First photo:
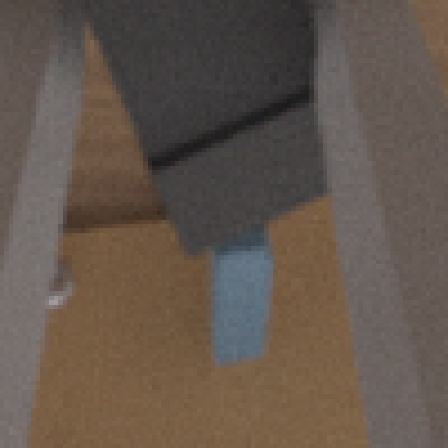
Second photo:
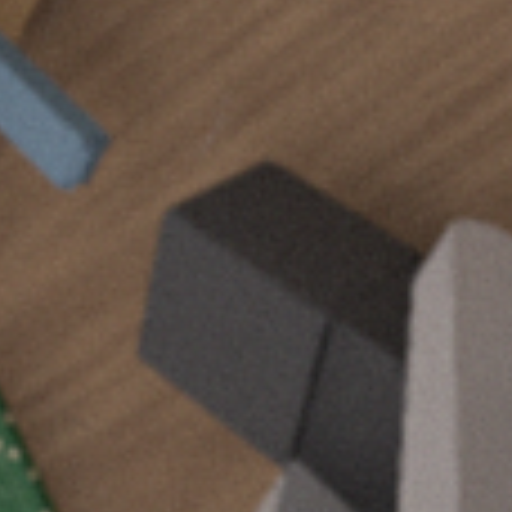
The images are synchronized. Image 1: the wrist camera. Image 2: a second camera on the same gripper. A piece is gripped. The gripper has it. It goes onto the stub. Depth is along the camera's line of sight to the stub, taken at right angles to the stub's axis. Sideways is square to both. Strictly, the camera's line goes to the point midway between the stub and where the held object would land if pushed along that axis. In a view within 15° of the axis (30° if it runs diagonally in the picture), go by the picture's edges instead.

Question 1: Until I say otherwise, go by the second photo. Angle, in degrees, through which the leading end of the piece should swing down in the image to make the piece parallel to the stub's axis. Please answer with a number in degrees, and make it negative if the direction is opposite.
-8

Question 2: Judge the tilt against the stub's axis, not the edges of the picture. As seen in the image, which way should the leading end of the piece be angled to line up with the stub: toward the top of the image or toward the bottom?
top

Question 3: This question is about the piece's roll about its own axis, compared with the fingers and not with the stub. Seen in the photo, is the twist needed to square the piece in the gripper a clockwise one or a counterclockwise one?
It's a clockwise twist.

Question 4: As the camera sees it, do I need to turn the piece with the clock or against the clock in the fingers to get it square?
with

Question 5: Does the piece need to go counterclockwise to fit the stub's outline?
No

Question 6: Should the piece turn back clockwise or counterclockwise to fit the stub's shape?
clockwise

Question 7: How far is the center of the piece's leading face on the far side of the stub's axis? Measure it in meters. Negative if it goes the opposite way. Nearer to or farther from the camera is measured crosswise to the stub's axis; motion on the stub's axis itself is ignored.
0.0021

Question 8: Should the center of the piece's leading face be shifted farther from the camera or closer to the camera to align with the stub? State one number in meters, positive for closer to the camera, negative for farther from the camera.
0.0021

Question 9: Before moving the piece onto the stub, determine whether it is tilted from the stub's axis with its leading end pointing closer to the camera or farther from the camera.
farther

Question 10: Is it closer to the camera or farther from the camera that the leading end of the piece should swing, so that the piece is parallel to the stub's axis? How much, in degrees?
6° closer
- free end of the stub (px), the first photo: (242, 242)
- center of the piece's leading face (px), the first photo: (242, 150)
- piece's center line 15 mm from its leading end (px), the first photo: (215, 64)
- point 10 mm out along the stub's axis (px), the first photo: (244, 190)
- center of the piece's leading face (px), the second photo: (203, 254)
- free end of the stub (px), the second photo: (90, 167)
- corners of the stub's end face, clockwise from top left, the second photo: (89, 147), (113, 142), (91, 186), (67, 192)
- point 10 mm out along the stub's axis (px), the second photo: (168, 242)
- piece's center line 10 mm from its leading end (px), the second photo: (295, 318)
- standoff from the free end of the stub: 0.0121 m
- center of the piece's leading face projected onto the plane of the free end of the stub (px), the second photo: (109, 164)
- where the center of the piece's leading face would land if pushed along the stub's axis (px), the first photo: (239, 214)
